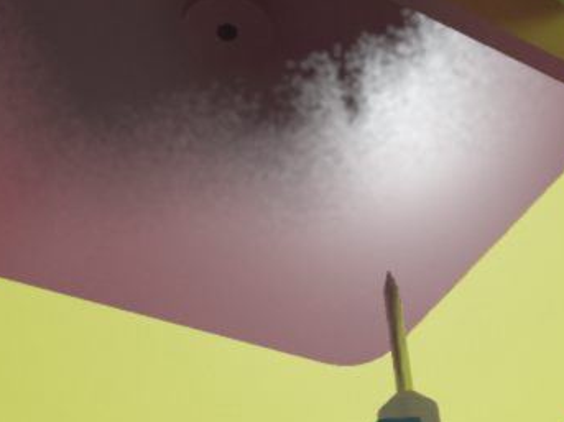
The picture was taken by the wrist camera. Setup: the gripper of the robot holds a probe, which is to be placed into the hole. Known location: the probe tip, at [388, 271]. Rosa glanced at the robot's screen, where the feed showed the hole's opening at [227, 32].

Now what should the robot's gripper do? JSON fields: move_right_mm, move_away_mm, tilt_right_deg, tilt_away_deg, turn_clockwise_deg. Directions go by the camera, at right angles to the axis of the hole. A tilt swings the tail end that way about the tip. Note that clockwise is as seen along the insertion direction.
{"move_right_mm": -14.9, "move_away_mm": -25.8, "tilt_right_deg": 0, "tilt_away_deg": -4, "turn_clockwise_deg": 0}
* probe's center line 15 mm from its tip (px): [404, 386]
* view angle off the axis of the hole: 36°
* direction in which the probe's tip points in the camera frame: [-0.15, -0.74, 0.65]
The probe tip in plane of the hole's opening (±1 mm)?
no
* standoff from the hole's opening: 11.7 mm
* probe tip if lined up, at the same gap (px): [226, 106]
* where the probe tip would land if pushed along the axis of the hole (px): [377, 198]
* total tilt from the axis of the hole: 4°
